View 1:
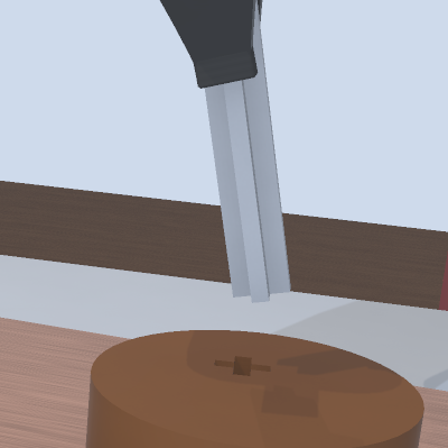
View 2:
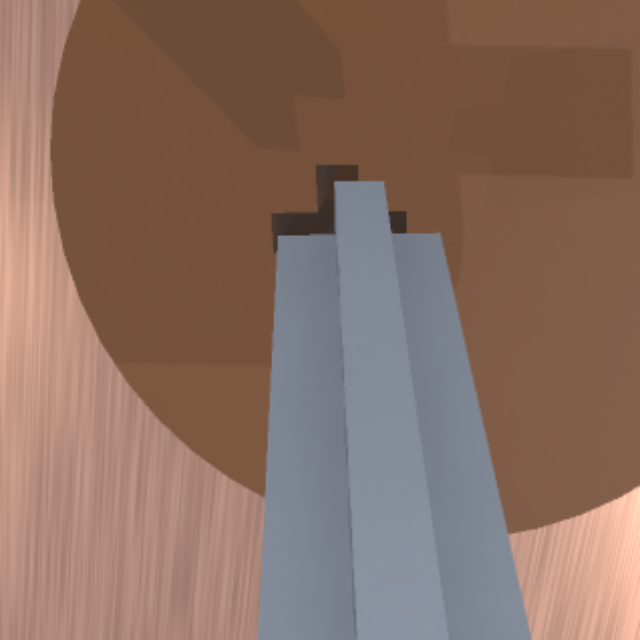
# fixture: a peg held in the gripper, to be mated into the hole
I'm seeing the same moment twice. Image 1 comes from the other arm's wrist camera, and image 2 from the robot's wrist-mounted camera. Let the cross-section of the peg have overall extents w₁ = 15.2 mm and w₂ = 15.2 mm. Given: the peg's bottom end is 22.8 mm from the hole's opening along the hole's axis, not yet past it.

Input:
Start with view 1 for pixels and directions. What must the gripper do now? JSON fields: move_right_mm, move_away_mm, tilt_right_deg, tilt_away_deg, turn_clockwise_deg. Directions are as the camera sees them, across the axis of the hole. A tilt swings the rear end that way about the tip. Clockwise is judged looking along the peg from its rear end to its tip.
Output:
{"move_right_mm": -3.1, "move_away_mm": 3.9, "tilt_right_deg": 13, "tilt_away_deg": 6, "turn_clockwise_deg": -2}
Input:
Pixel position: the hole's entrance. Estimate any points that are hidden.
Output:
[242, 365]
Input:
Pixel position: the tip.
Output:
[261, 291]
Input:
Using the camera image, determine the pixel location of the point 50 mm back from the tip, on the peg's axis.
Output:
[238, 106]
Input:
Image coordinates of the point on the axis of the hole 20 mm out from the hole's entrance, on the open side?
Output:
[249, 296]
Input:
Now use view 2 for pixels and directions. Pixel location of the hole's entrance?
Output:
[339, 232]
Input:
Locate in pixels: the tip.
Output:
[359, 255]
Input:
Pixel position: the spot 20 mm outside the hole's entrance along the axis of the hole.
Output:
[322, 279]
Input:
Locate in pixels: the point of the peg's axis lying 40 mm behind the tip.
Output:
[383, 534]
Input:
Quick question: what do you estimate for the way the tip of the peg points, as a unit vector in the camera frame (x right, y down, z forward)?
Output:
[-0.11, -0.54, 0.84]
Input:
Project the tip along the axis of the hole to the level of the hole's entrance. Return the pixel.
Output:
[373, 205]
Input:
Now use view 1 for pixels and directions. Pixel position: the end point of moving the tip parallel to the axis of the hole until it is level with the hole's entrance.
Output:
[253, 371]
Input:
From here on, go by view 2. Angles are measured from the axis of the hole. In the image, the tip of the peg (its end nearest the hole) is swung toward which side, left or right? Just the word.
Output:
left
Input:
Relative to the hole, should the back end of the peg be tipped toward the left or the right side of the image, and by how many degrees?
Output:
Toward the left side, 6 degrees
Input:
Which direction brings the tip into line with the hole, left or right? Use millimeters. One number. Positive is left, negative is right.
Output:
3.9
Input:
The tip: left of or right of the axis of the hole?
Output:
right
